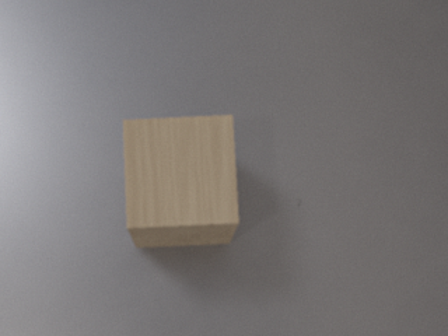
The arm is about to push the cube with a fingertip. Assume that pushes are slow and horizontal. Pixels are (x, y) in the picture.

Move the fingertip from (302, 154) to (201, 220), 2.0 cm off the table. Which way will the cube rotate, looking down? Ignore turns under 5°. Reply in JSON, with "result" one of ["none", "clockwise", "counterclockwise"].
{"result": "clockwise"}
